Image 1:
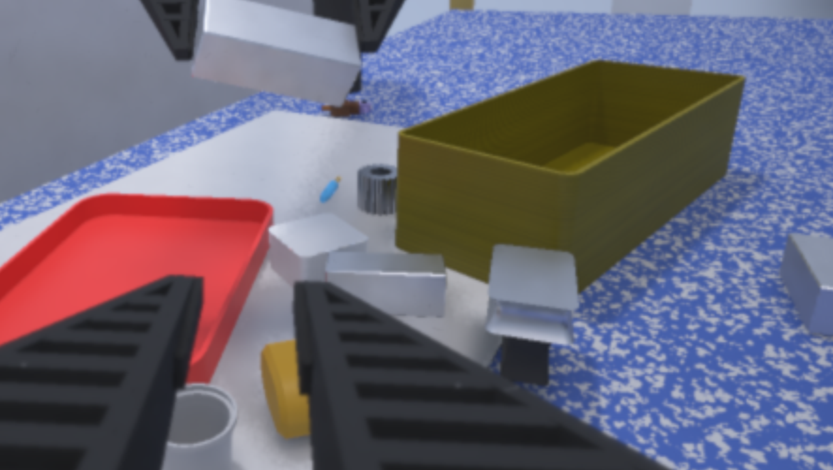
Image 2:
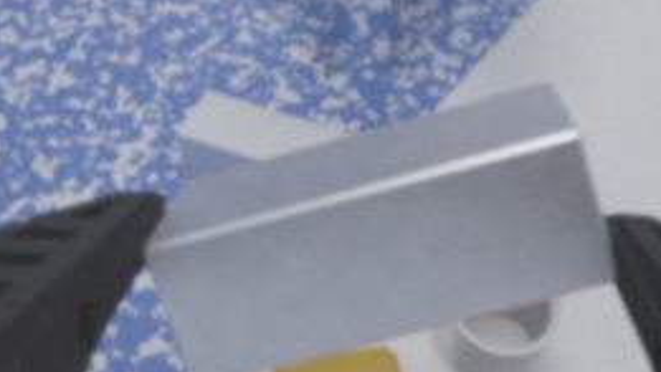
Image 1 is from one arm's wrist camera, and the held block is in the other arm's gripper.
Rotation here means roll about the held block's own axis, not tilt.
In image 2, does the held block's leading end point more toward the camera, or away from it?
away
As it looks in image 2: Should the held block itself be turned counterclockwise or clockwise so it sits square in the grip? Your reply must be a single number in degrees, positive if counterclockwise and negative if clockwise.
-19
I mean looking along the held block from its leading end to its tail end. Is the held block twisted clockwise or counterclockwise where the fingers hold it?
clockwise
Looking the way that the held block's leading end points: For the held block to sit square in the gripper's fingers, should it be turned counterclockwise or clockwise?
clockwise
